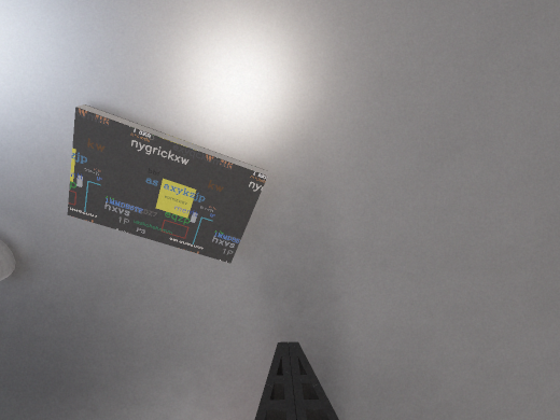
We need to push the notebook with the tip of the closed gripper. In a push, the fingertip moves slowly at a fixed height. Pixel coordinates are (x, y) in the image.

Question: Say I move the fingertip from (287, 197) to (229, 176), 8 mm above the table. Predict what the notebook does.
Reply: It slides, and turns counterclockwise by about 10° (seen from above).
